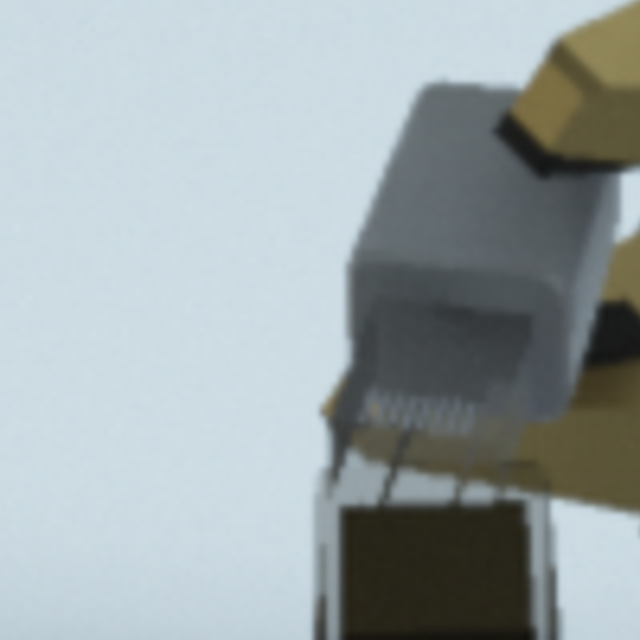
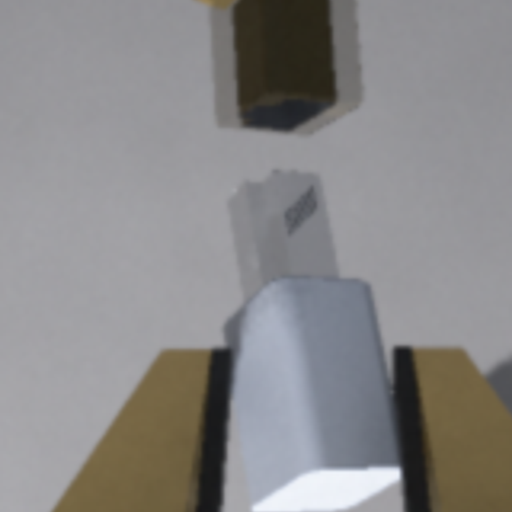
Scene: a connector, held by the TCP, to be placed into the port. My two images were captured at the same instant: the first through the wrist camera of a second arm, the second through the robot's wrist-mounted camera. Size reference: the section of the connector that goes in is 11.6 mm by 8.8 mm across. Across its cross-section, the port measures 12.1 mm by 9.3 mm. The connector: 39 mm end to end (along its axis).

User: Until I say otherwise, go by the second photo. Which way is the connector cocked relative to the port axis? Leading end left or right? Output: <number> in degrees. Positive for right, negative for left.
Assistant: -6.1
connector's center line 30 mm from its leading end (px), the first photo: x=496, y=225
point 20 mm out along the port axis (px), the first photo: x=429, y=357
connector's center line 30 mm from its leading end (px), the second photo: x=315, y=420
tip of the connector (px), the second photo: x=274, y=192
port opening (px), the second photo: x=288, y=115

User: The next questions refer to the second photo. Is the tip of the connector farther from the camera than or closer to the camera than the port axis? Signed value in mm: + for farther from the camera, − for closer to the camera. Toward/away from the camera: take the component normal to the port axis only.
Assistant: 0.3

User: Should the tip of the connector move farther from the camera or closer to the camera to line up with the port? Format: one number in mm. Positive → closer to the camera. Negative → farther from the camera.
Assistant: 0.3
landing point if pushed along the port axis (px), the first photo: x=413, y=566
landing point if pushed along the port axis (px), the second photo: x=270, y=117

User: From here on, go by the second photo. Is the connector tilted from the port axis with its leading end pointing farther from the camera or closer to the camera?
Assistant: farther

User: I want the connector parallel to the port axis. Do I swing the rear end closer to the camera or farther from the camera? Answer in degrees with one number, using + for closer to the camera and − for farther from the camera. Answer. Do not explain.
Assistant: -11.5
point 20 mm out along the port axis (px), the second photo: x=298, y=271
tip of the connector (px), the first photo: x=411, y=471
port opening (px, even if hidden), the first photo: x=434, y=544

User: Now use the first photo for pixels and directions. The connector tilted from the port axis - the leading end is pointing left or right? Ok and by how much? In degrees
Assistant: left, 13.0°

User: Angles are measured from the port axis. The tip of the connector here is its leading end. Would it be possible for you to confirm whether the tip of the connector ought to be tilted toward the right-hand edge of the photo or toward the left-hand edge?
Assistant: It ought to be tilted toward the right-hand edge.
